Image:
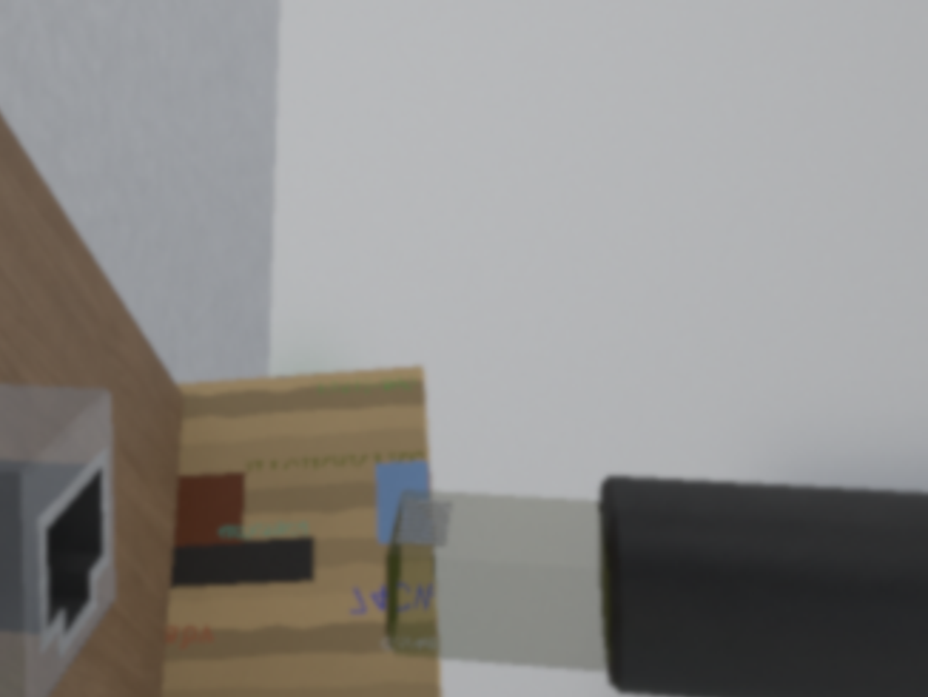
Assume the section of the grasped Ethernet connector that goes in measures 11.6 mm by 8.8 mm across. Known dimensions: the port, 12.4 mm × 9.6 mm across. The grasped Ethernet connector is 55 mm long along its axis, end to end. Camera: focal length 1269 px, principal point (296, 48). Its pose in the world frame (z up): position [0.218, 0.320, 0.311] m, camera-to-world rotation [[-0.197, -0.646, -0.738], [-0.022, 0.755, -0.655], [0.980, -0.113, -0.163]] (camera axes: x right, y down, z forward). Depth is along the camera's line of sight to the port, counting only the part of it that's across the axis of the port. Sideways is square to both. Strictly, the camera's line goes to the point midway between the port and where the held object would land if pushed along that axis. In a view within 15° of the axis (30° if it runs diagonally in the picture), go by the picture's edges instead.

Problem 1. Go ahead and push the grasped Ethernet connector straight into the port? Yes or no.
Yes. It's lined up and straight, so slide it straight in.

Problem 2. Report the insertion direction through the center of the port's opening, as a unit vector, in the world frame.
[0.06, -0.09, -0.99]

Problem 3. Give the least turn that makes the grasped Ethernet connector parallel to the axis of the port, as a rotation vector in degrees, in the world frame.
[0, 0, 0]

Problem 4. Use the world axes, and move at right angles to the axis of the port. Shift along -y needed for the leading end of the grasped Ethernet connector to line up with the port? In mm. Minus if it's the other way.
0.0

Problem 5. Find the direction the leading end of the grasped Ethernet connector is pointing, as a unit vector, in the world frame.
[0.06, -0.09, -0.99]
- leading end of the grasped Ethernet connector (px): (394, 564)
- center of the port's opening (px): (76, 542)
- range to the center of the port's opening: 10.6 cm
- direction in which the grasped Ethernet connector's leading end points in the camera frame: [-0.98, 0.01, 0.18]
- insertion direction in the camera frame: [-0.98, 0.01, 0.18]
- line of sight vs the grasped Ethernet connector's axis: 84°
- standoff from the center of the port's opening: 24.5 mm
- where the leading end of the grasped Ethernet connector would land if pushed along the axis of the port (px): (76, 542)
